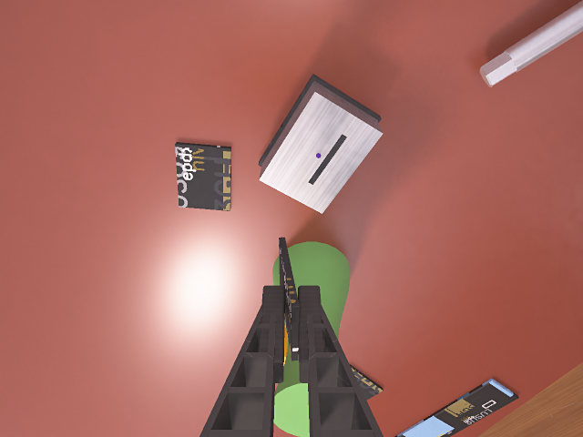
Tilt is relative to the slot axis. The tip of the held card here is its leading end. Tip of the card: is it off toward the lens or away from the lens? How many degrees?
Toward the lens, 3°
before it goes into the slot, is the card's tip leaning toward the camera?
yes
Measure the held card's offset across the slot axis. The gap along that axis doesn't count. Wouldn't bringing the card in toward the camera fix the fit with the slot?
Yes
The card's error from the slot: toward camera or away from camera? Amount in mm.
Away from camera, 22.4 mm.
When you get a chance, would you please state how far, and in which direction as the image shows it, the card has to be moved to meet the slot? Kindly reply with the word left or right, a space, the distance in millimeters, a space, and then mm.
right 17.2 mm
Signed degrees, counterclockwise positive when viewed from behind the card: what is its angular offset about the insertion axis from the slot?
+31
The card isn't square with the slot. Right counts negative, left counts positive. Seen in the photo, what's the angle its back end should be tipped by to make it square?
9°
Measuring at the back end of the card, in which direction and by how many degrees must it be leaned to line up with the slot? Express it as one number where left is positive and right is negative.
+9°
